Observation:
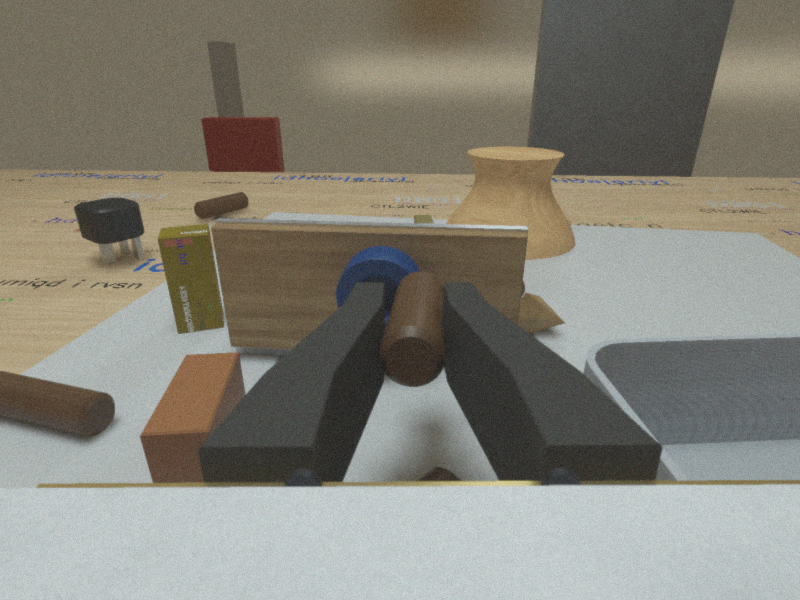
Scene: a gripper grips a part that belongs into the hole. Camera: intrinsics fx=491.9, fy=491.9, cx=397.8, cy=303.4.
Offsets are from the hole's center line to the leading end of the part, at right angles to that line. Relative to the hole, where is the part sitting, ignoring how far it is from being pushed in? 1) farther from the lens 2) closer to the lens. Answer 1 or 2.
2
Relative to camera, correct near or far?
Far
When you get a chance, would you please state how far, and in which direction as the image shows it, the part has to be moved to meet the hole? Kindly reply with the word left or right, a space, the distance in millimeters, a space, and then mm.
left 15.2 mm
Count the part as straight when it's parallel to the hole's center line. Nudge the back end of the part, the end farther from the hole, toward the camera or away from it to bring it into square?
Away from it
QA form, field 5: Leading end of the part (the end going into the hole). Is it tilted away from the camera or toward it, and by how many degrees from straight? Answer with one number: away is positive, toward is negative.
6°
